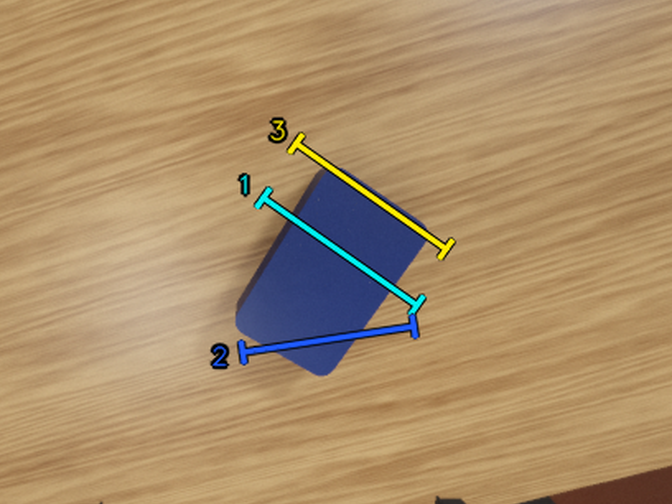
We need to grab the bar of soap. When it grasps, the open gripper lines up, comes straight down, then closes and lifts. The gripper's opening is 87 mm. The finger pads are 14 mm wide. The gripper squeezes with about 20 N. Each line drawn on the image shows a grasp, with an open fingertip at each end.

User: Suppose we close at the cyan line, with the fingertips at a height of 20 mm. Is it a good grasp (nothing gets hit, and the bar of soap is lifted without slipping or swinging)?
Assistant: Yes.
